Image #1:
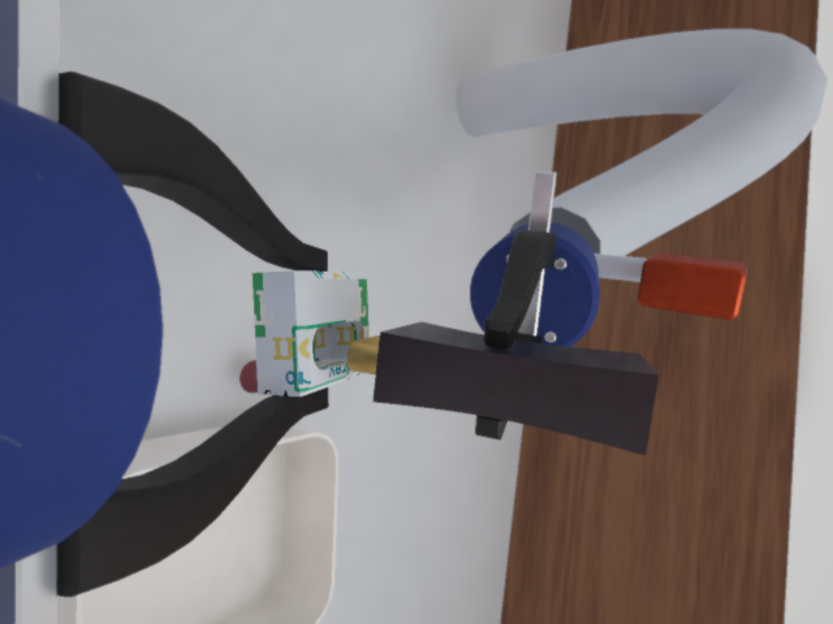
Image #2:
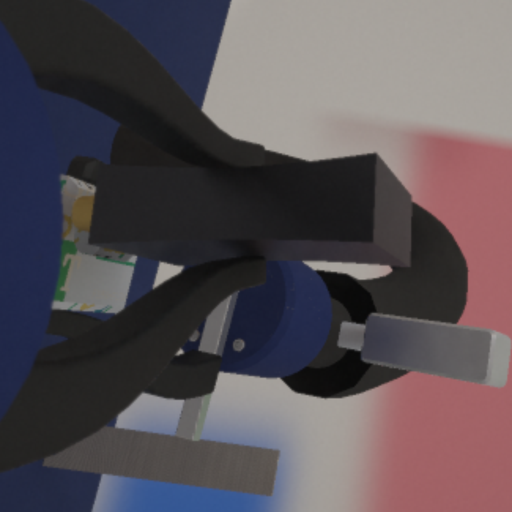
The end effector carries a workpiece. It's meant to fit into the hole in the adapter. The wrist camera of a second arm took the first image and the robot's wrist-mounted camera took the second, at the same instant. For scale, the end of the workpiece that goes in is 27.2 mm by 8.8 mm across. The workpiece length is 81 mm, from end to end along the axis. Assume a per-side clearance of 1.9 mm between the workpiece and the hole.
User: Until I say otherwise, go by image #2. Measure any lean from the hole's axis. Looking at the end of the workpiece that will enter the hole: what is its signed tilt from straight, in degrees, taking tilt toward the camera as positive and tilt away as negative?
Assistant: -4°

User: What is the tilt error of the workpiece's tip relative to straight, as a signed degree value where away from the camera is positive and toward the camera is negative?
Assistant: +4°

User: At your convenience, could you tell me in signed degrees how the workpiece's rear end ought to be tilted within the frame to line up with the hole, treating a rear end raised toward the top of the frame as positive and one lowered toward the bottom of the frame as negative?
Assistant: -9°

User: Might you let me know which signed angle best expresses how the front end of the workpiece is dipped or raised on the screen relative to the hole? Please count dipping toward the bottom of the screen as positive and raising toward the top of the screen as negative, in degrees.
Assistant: +9°

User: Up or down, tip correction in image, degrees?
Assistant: Up 9°

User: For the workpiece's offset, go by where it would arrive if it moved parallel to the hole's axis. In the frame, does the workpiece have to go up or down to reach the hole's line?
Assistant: It has to go down in the frame.

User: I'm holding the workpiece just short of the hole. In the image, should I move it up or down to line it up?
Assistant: down

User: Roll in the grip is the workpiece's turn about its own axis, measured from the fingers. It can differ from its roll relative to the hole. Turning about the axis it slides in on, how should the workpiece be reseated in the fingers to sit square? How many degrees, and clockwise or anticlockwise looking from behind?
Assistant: 12 degrees anticlockwise

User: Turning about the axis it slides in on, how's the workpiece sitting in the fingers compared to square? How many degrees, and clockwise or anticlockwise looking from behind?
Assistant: 12 degrees clockwise

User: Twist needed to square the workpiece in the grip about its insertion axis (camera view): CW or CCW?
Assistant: CCW

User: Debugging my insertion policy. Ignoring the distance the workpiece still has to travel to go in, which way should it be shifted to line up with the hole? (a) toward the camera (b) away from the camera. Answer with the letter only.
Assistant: b

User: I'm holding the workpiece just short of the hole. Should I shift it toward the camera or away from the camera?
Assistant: I should shift it away from the camera.

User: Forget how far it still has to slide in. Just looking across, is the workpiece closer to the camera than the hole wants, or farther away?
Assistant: closer
